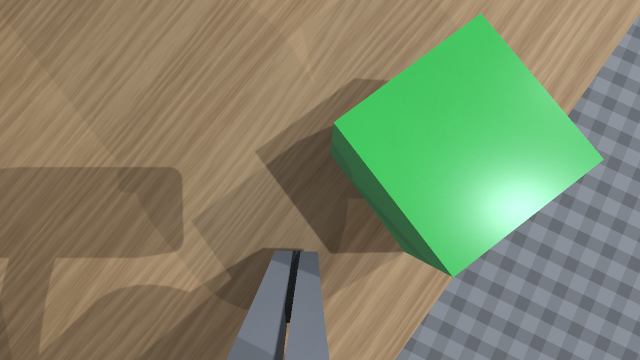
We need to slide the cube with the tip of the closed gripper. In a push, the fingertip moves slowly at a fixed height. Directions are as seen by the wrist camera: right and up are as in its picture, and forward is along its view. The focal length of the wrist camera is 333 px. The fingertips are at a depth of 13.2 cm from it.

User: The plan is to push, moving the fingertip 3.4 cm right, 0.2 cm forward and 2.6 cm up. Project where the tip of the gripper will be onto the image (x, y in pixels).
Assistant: (382, 191)

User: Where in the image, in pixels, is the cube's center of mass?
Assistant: (435, 156)

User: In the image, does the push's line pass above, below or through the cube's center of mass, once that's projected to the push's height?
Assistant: Through it

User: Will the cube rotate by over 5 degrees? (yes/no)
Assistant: no
